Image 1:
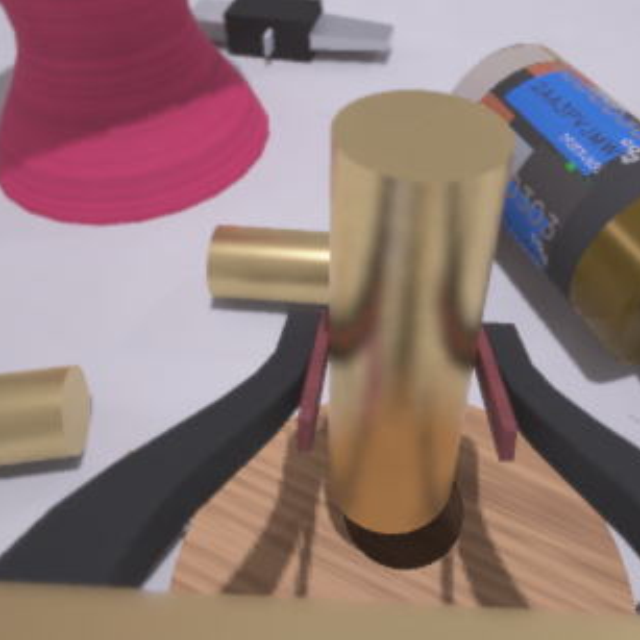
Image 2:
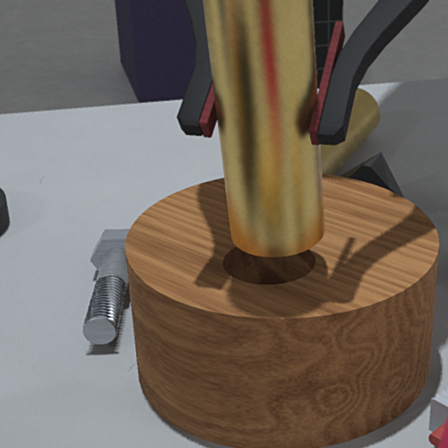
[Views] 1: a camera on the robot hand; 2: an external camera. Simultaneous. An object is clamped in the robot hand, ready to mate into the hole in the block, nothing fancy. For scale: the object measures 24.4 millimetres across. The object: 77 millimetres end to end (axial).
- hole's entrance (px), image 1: (403, 507)
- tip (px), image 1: (390, 474)
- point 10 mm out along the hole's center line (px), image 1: (405, 483)
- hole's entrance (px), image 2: (269, 261)
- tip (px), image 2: (278, 230)
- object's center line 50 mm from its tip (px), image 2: (262, 50)
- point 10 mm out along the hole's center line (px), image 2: (268, 228)
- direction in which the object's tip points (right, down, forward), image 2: [-0.01, 0.84, 0.55]
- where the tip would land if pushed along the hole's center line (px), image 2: (278, 265)
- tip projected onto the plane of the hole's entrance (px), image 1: (389, 499)
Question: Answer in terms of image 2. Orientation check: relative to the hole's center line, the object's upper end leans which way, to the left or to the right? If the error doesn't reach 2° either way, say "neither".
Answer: left
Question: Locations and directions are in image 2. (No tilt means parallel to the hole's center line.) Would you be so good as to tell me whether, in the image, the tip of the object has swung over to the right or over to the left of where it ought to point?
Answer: It has swung 3° over to the right.
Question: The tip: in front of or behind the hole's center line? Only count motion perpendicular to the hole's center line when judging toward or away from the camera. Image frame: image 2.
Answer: in front
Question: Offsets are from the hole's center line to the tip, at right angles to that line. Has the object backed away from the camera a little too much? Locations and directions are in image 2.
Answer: No
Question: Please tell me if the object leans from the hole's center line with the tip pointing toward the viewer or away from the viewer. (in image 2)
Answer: away
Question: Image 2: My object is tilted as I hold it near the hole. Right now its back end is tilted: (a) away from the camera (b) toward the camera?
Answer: b
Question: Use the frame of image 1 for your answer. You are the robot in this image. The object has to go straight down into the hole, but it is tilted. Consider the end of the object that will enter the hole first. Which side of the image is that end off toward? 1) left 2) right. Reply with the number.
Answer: 1
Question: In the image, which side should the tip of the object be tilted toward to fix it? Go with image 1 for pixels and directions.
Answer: Right
